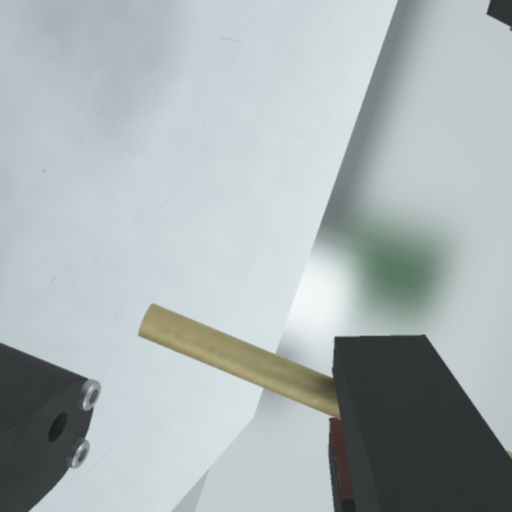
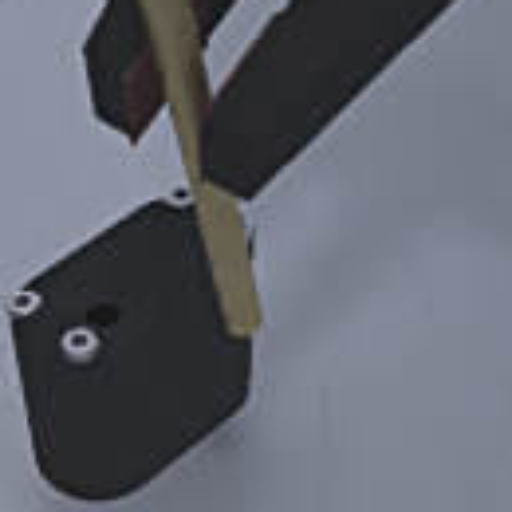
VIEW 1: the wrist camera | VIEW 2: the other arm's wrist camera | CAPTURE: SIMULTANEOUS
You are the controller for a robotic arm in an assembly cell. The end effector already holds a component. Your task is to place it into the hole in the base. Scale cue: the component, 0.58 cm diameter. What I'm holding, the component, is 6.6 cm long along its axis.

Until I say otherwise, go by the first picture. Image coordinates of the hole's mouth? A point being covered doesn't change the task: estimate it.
[58, 426]
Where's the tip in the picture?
[145, 319]
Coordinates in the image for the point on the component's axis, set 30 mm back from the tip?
[316, 390]
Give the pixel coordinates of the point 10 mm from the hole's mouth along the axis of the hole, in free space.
[104, 446]
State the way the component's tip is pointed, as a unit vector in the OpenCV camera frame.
[-0.92, -0.39, -0.02]
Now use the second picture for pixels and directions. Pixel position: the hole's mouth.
[103, 314]
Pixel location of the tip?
[245, 322]
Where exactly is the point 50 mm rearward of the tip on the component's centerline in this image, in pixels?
[174, 38]
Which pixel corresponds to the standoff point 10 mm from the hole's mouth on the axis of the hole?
[99, 269]
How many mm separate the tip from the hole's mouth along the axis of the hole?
14.1 mm
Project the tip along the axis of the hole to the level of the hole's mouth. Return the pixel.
[244, 386]
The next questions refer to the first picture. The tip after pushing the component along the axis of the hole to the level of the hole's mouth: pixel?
[69, 290]
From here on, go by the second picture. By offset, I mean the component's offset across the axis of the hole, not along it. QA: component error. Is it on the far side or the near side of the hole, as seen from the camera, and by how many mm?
Near side, 19.1 mm
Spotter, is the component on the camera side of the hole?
Yes
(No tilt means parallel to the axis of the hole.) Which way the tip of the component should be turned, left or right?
It should be turned to the left.
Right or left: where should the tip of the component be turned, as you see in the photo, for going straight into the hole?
left
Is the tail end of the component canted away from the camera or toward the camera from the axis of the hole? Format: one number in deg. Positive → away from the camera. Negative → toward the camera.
-1
